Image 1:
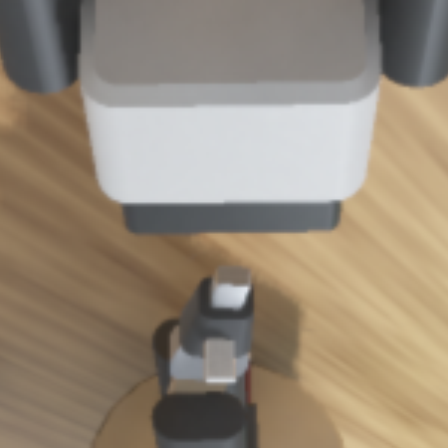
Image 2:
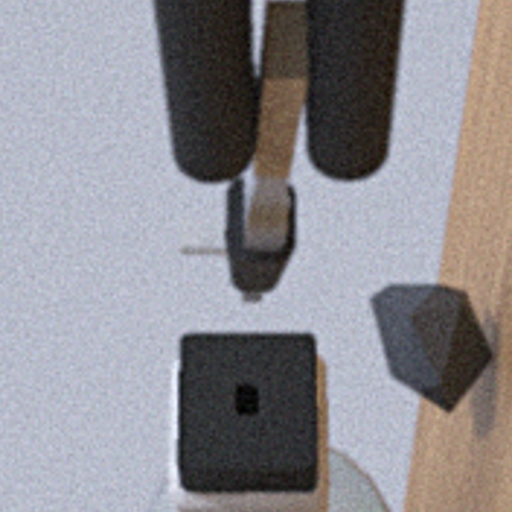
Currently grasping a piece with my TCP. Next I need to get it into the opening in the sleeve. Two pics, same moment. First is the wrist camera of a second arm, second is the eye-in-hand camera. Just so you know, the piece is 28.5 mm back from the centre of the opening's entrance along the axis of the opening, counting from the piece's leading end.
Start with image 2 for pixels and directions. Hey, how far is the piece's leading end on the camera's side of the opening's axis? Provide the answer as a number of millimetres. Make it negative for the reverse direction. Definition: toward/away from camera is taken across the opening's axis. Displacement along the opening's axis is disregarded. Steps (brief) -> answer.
Image 2: tip at (251, 287), opening at (247, 398)
Image 1: tip at (233, 276), opening at (231, 147)
Let g be the gap along the axis, d the offset away from image 2's camera, and s the offset to the right in image 2
s ≈ 1.1 mm
In image 2 it looks 11.2 mm out along the axis: 0.39 g + 0.92 d - 0.01 s = 11.2
In image 1 it looks 13.1 mm out along the axis: 0.5 g + 0.05 d - 0.87 s = 13.1
Solving: g = 28.1 mm, d = 0.3 mm
So: -0.3

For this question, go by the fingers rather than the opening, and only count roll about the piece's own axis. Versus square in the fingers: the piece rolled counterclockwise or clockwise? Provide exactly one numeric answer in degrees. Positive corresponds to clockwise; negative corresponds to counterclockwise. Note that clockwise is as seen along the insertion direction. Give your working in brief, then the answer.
Across its tip, its midline runs from (240, 287) to (262, 287)
Square in the fingers, that would run from (240, 287) to (262, 287)
So it's rolled about 0°
So: 0

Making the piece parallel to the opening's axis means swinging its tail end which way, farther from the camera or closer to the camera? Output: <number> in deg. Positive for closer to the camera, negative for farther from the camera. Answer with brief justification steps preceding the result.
Tip at (251, 287)
30 mm back along its center line: (269, 158)
If it were straight, that would be at (243, 119)
The difference has a component of 38.2 px closer to the camera
At about 10.36 px/mm, that's 38.2 / 10.36 = 3.7 mm
Its tail end leans asin(3.7 / 30) = 7° that way, so its tip points farther from the camera
So: -7

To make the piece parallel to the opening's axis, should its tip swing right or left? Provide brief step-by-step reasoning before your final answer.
Tip at (251, 287)
30 mm back along its center line: (269, 158)
If it were straight, that would be at (243, 119)
The difference has a component of 24.0 px right
At about 12.12 px/mm, that's 24.0 / 12.12 = 2.0 mm
Its tail end leans asin(2.0 / 30) = 4° that way, so its tip points left
So: Right

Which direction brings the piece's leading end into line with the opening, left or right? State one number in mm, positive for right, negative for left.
-1.1
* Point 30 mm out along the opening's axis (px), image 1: (232, 292)
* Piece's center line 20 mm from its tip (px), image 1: (213, 337)
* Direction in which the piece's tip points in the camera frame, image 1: [0.10, -0.30, -0.95]
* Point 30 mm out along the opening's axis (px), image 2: (239, 281)
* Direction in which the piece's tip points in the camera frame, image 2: [-0.03, 0.28, 0.96]
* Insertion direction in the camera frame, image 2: [0.04, 0.40, 0.92]
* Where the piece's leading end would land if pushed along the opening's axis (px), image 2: (256, 398)
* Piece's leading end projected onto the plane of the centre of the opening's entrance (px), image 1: (231, 135)
